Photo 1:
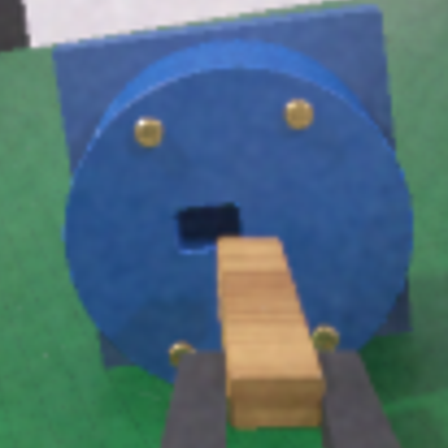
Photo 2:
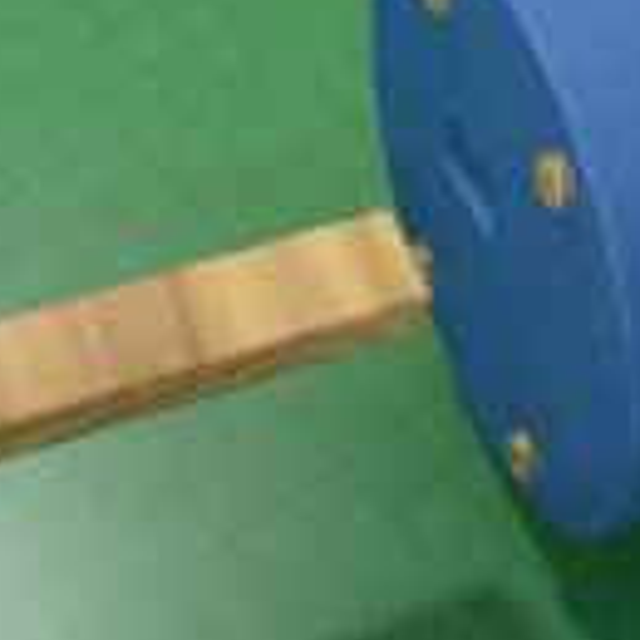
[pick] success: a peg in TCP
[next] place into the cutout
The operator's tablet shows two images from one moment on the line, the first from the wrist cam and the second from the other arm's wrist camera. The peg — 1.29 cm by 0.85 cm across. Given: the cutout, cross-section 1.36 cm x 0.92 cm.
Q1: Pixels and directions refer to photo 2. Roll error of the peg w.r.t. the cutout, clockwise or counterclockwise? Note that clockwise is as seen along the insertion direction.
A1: clockwise

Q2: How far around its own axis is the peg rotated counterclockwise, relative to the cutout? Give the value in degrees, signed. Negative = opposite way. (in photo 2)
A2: -7

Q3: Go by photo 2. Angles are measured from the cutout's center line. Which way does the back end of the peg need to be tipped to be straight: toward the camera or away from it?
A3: The back end needs to be tipped away from the camera.

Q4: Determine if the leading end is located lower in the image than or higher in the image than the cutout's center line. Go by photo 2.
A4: lower

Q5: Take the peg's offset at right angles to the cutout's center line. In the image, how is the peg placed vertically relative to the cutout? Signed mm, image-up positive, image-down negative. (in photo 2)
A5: -8.7 mm

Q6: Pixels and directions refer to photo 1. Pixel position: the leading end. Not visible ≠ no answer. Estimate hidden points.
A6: (248, 258)

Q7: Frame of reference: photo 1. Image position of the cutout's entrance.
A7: (208, 228)

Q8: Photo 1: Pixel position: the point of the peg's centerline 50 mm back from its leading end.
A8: (263, 336)

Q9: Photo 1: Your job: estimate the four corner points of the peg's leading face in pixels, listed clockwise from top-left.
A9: (219, 241), (278, 240), (277, 276), (219, 276)

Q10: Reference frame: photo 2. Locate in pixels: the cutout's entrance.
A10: (467, 172)

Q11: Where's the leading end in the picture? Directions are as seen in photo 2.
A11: (406, 269)

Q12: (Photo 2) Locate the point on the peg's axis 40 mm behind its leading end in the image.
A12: (75, 368)

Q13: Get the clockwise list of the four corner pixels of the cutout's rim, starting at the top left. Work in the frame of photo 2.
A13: (446, 106), (493, 188), (489, 239), (443, 158)

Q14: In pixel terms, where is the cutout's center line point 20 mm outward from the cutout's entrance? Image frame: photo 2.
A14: (309, 219)

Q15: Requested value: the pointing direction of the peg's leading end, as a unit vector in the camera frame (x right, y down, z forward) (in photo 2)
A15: [0.92, -0.22, 0.34]

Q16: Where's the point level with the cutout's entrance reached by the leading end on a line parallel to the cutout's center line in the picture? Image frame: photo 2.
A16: (492, 243)

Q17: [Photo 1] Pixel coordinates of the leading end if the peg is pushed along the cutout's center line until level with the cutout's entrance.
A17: (247, 242)

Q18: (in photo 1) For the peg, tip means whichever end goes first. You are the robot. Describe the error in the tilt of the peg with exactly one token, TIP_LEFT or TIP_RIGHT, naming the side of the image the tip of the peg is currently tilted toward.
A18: TIP_LEFT

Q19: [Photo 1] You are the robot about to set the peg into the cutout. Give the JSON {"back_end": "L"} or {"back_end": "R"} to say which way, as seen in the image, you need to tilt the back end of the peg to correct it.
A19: {"back_end": "L"}
